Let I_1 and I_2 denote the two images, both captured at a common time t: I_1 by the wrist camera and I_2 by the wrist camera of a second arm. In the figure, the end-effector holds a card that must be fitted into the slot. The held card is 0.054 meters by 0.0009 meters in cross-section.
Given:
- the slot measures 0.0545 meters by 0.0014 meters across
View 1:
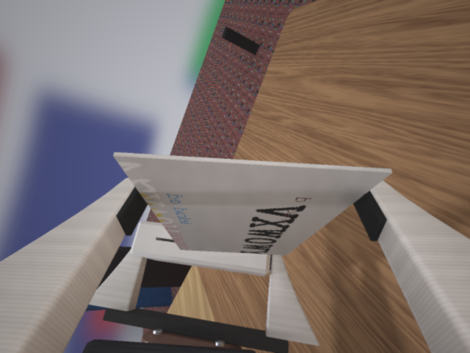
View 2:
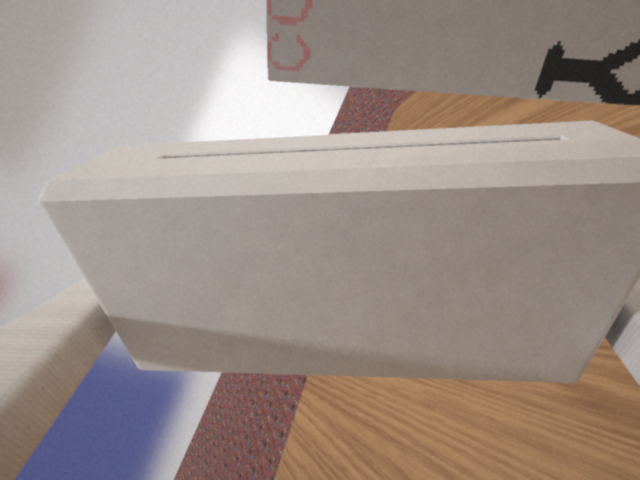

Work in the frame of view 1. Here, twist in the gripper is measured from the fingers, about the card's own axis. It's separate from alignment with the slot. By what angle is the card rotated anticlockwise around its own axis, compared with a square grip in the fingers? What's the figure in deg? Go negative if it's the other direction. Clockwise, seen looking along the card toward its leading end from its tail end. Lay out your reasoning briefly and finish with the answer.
Across its leading end, its midline runs from (183, 249) to (283, 254)
Square in the fingers, that would run from (183, 249) to (283, 254)
So it's rolled about 0°
Answer: 0
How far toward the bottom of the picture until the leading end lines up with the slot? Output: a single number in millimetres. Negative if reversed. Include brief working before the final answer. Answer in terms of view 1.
Leading end at (233, 251), slot at (202, 244)
Gap along the axis ≈ 5.7 mm
Pushed straight in, it lands at (234, 253)
Its miss has a component of 8.8 px toward the bottom of the picture
Scale that way ≈ 1.93 px/mm
Offset = 8.8 / 1.93 = 4.6 mm
Answer: -4.6
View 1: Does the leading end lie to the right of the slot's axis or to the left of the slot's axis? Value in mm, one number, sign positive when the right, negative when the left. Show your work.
Leading end at (233, 251), slot at (202, 244)
Gap along the axis ≈ 5.7 mm
Pushed straight in, it lands at (234, 253)
Its miss has a component of 32.2 px to the right
Scale that way ≈ 1.84 px/mm
Offset = 32.2 / 1.84 = 17.5 mm
Answer: 17.5
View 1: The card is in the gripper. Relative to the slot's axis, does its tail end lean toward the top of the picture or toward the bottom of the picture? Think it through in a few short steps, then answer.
Leading end at (233, 251)
50 mm back along its center line: (241, 220)
If it were straight, that would be at (219, 231)
The difference has a component of 10.9 px toward the top of the picture
At about 3.1 px/mm, that's 10.9 / 3.1 = 3.5 mm
Its tail end leans asin(3.5 / 50) = 4° that way, so its leading end points toward the bottom of the picture
Answer: Up
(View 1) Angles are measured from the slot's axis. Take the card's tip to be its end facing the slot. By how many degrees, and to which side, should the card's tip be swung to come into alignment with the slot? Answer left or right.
8 degrees, right
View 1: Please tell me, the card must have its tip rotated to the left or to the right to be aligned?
To the right.
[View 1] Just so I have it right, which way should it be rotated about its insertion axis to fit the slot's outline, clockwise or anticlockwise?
Clockwise
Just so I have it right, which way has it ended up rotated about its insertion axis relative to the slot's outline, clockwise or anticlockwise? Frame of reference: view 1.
Anticlockwise
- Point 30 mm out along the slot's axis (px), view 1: (188, 234)
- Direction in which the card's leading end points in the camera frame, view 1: [-0.05, 0.48, 0.88]
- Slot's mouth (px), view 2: (348, 147)
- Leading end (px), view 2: (503, 96)
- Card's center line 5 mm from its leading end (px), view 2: (518, 46)
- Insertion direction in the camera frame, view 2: [0.07, 0.84, 0.54]
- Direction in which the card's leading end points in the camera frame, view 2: [-0.06, 0.88, 0.47]
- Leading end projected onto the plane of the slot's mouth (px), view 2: (492, 145)
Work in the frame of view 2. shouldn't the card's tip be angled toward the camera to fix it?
no
